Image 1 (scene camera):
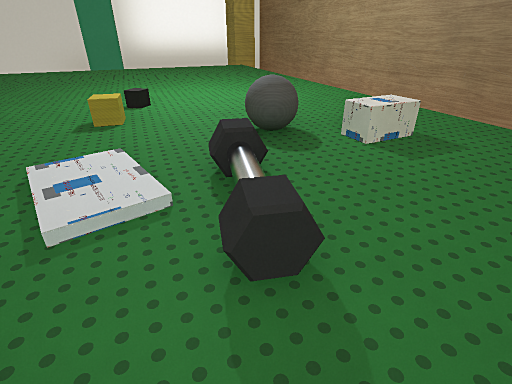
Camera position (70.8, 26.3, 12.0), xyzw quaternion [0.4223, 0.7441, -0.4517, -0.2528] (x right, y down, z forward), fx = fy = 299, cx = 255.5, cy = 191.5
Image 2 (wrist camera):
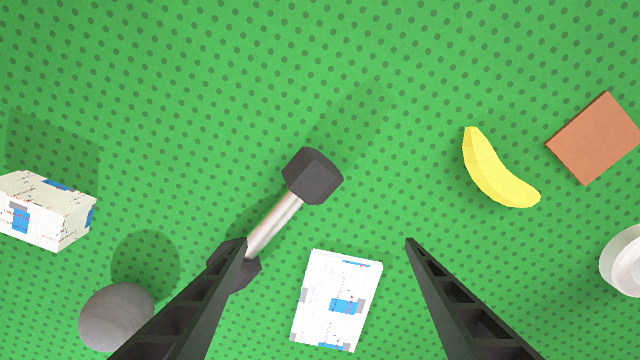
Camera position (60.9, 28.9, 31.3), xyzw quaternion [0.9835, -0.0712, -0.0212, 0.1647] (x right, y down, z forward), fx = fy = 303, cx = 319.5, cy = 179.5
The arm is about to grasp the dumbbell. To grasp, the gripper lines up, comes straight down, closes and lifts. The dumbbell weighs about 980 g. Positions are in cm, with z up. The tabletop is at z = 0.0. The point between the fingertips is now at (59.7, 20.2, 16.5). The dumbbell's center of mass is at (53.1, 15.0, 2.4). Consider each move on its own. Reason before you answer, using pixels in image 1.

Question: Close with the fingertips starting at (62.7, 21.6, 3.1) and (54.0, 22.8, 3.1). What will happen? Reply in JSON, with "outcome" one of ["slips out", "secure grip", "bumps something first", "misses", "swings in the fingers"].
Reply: Open fingertips: (258, 278) and (348, 198)
Their height above the table: 3.1 cm
Way in: clear.
The fingers overlap it by 1.3 cm from their tips.
They meet a corner or a slope.
That's too steep for friction to hold.
Answer: {"outcome": "slips out"}

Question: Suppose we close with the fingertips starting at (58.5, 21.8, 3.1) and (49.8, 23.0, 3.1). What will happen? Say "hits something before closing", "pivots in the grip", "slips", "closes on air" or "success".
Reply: Open fingertips: (303, 228) and (367, 174)
Their height above the table: 3.1 cm
Way in: a finger hits the dumbbell at (296, 202).
Answer: hits something before closing
